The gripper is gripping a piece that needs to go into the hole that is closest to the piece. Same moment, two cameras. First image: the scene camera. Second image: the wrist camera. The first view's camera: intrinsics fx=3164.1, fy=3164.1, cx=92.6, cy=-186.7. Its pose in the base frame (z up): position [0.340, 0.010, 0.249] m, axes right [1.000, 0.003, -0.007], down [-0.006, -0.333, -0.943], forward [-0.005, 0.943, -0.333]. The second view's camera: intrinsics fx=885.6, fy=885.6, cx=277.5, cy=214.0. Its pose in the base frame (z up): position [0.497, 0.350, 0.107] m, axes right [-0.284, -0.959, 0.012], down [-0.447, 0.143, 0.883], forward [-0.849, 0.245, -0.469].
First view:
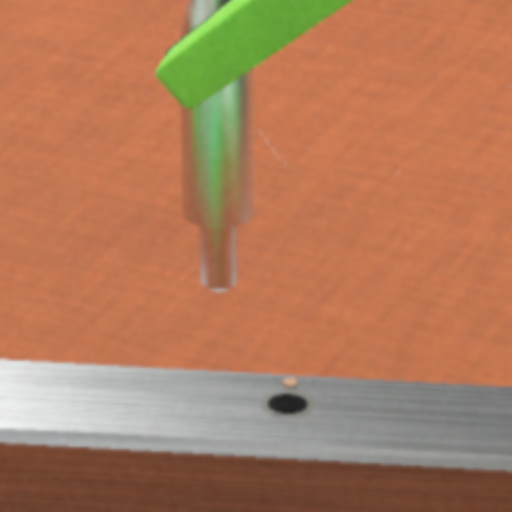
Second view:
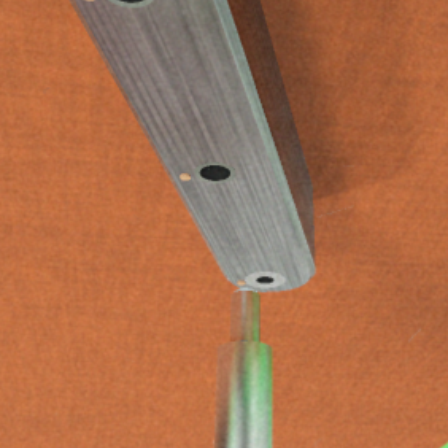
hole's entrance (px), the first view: (287, 404)
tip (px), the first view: (219, 285)
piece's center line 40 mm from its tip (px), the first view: (216, 14)
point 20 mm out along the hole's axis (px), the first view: (289, 276)
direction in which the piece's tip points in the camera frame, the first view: [0.02, 0.95, 0.32]
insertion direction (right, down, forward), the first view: [0.01, 0.94, 0.33]
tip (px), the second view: (245, 291)
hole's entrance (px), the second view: (215, 172)
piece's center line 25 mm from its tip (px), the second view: (243, 428)
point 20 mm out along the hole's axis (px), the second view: (212, 271)
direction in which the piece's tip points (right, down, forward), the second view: [0.00, -0.89, 0.45]
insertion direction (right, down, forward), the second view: [-0.01, -0.88, 0.47]
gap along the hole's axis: 20 mm
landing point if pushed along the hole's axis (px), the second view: (246, 195)
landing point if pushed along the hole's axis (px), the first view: (218, 414)
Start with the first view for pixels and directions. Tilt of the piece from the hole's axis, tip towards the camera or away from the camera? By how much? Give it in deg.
towards, 1.0°
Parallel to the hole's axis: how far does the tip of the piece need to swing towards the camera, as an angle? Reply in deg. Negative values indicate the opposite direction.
-1.0
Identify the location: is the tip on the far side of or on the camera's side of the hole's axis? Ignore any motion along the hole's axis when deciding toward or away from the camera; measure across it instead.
camera's side
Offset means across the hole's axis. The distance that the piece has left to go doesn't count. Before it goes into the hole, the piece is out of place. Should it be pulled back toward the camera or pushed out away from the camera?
Pushed out
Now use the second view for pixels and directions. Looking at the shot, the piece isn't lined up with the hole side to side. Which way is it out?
Right
